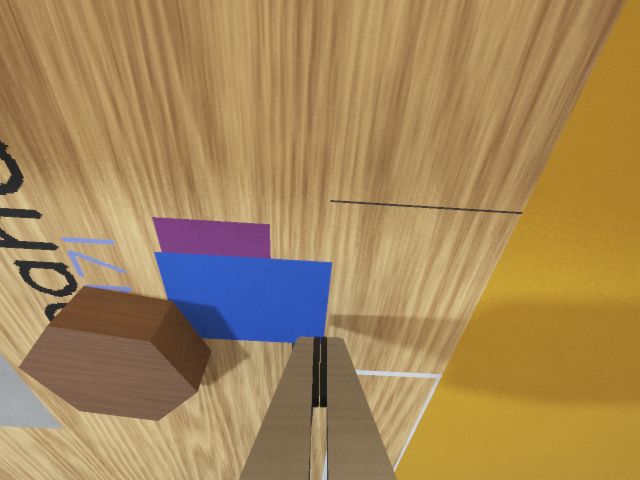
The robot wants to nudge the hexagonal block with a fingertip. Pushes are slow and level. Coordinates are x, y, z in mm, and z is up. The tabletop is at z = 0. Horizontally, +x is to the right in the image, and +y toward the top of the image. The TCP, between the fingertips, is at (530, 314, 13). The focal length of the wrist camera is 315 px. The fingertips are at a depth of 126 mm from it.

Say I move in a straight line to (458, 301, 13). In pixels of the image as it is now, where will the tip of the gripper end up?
(151, 359)

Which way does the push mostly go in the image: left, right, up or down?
left

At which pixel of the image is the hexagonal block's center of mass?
(123, 358)

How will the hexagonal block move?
It slides along with almost no turn.
